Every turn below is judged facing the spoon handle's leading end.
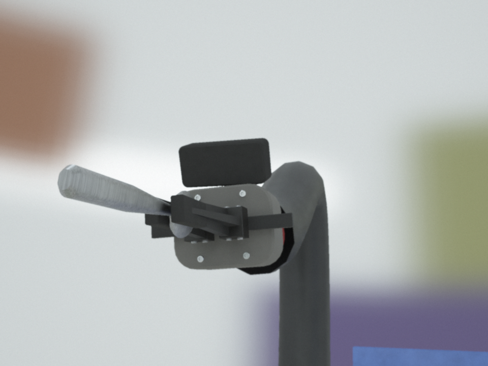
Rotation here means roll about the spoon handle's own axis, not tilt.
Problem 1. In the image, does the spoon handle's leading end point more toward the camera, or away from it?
Toward

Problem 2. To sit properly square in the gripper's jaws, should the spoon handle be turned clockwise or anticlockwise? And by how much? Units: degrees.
12° anticlockwise
